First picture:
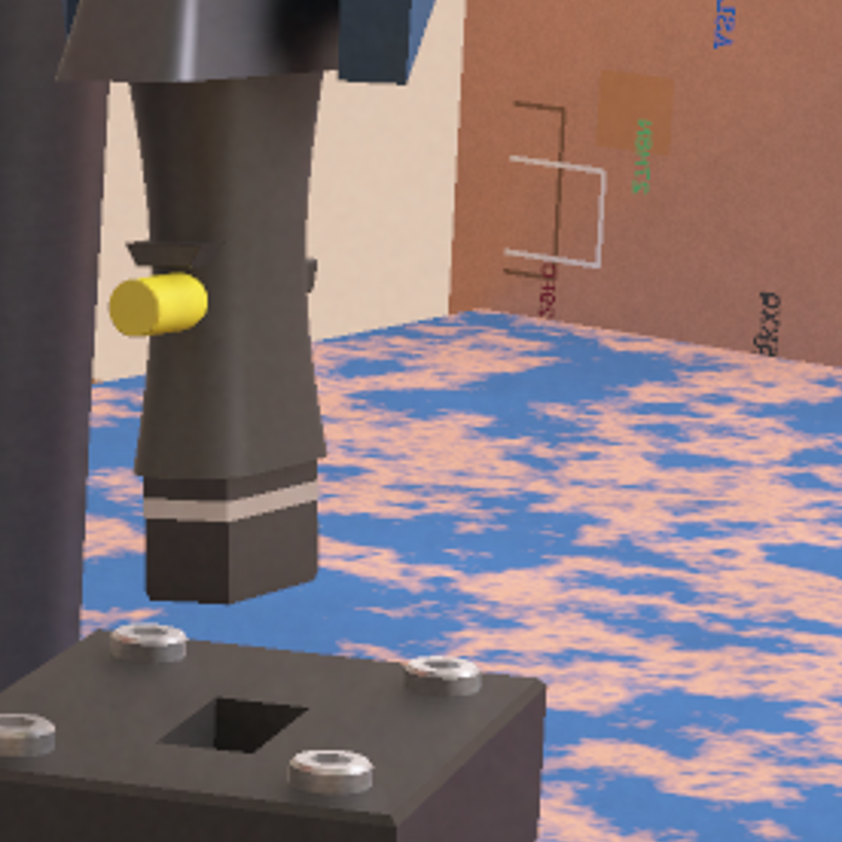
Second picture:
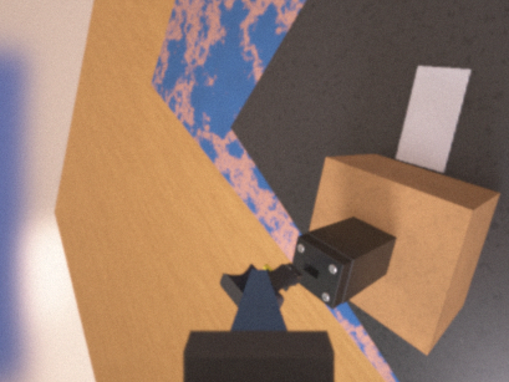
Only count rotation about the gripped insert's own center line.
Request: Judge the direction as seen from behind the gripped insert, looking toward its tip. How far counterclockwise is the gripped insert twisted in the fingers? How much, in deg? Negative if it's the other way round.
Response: -25

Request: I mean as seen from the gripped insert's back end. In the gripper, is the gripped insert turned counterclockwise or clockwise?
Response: Clockwise

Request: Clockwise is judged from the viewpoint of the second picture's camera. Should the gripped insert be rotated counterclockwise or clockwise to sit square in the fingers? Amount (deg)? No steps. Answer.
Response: 25° counterclockwise
